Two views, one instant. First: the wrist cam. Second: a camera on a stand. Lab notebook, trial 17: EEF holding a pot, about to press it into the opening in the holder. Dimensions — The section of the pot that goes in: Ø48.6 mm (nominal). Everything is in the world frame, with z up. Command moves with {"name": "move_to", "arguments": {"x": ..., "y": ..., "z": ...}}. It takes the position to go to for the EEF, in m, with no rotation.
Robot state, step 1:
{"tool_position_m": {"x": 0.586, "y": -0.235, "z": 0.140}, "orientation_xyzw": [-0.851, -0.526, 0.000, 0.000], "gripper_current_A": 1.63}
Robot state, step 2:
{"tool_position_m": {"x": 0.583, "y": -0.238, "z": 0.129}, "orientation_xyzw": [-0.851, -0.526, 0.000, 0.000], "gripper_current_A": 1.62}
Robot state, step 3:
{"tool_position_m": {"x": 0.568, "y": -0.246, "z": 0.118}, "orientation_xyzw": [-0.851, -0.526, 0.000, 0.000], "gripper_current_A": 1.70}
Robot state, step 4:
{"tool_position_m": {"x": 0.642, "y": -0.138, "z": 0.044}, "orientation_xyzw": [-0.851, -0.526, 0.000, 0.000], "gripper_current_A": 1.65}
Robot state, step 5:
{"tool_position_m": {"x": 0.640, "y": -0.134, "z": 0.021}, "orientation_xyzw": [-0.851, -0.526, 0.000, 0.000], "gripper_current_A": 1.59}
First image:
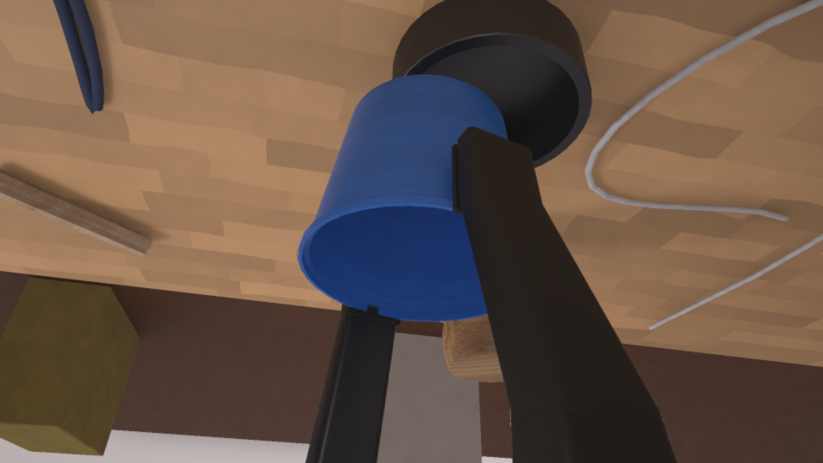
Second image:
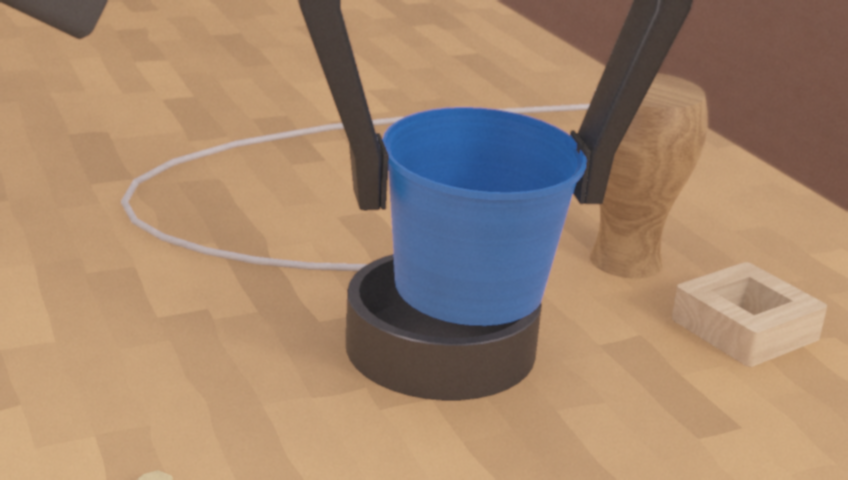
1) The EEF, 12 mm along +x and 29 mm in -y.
{"name": "move_to", "arguments": {"x": 0.652, "y": -0.163, "z": 0.021}}
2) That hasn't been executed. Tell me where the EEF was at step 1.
{"x": 0.586, "y": -0.235, "z": 0.140}
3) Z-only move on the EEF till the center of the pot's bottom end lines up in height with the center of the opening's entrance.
{"name": "move_to", "arguments": {"x": 0.640, "y": -0.134, "z": 0.005}}
